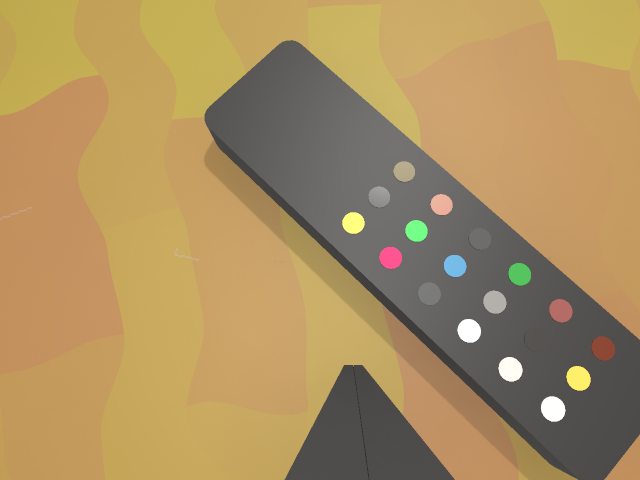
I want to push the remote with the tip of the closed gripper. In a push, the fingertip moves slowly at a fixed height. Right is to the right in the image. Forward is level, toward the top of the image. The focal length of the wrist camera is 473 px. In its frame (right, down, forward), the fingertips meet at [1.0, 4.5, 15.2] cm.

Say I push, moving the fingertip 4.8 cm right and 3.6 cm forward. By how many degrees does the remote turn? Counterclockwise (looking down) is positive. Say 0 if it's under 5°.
25

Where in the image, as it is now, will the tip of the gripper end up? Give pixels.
[493, 270]

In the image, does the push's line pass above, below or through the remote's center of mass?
Below it

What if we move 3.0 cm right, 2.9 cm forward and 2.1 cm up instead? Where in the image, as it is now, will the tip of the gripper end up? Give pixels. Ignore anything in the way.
[457, 283]
